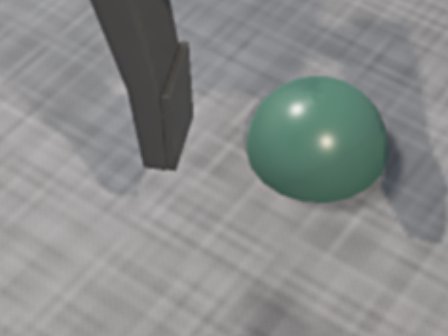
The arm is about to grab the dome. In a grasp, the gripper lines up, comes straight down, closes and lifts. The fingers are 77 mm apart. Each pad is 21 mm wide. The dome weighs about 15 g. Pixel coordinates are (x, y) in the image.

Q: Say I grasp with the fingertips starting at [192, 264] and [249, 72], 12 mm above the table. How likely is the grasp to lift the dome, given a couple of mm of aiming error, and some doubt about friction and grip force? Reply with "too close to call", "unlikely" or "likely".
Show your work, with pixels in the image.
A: Way in: clear.
The fingers overlap it by 5 mm from their tips.
They only catch its edge, so the first finger pushes it aside.
Answer: unlikely
